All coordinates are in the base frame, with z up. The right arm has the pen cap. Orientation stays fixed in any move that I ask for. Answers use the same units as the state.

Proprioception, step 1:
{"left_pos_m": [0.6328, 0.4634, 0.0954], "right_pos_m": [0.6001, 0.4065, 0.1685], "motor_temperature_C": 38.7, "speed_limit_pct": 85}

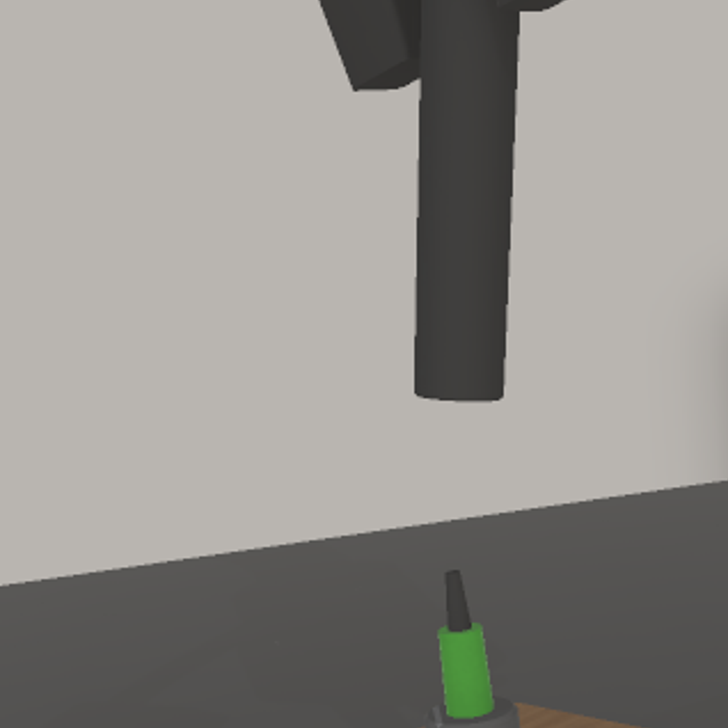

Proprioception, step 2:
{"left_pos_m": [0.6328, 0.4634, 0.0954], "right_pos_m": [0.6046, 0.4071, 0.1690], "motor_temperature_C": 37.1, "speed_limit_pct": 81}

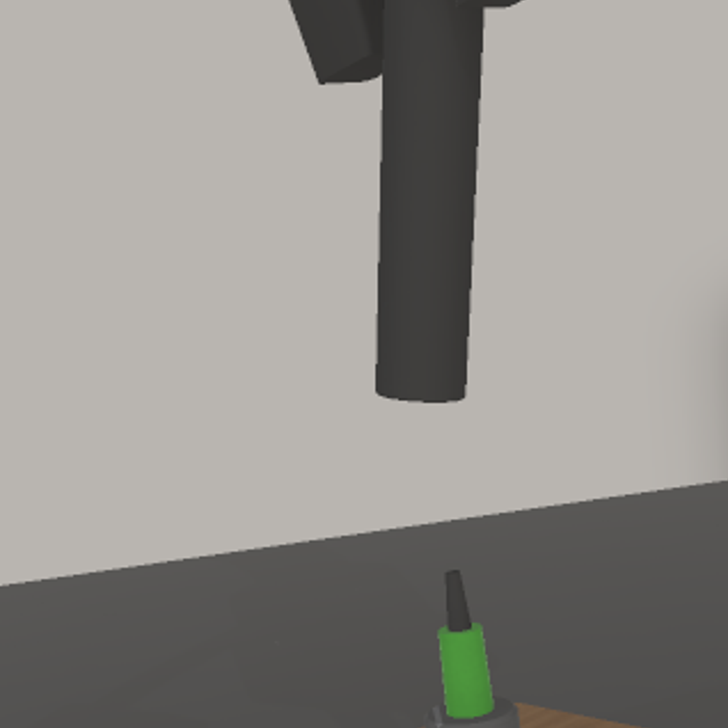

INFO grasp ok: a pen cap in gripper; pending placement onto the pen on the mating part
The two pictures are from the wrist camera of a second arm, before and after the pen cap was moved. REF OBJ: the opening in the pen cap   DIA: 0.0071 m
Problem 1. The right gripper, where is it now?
[0.6046, 0.4071, 0.1690]
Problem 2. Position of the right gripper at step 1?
[0.6001, 0.4065, 0.1685]
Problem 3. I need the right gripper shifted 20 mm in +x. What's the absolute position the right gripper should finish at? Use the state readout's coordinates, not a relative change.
[0.6246, 0.4071, 0.1690]
